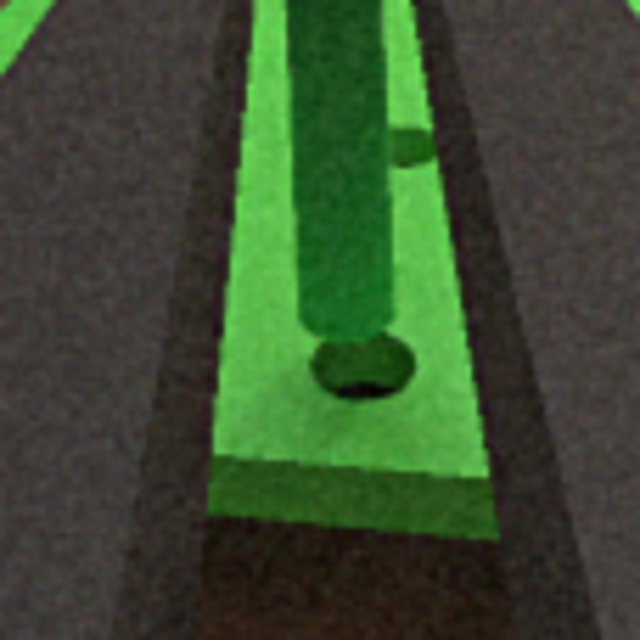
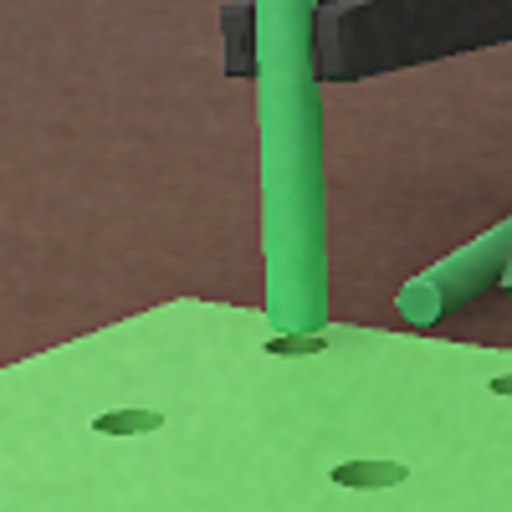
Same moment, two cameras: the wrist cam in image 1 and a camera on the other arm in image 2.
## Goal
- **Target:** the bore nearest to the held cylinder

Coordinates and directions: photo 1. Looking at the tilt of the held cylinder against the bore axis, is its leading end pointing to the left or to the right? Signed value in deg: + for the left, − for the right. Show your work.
Leading end at [347, 316]
30 mm back along its center line: [335, 40]
If it were straight, that would be at [337, 40]
The difference has a component of 1.3 px to the left
At about 9.41 px/mm, that's 1.3 / 9.41 = 0.1 mm
Its top leans asin(0.1 / 30) = 0° that way
Answer: 0
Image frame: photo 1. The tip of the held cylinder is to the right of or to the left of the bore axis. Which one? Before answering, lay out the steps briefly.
Leading end at [347, 316], bore at [363, 364]
Gap along the axis ≈ 4.1 mm
Pushed straight in, it lands at [348, 353]
Its miss has a component of 14.4 px to the left
Scale that way ≈ 9.39 px/mm
Offset = 14.4 / 9.39 = 1.5 mm
Answer: left
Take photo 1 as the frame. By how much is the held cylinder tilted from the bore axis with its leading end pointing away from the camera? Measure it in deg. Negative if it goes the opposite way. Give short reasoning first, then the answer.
If it were straight, the held cylinder would be seen about 57° from end-on
It's seen about 57° from end-on
Its top leans 57 - 57 = 0°
Answer: 0
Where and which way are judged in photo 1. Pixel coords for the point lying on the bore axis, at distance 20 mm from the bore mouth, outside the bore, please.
[356, 178]
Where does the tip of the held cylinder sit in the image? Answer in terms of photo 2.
[298, 326]
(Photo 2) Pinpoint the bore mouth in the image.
[295, 345]
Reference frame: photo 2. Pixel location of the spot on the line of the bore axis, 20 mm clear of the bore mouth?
[291, 234]
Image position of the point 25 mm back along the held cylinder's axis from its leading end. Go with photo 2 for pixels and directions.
[293, 186]
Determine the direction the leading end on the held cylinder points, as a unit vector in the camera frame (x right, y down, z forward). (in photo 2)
[0.04, 0.98, 0.21]
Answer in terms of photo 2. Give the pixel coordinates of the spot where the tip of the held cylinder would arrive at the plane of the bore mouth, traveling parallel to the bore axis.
[299, 349]
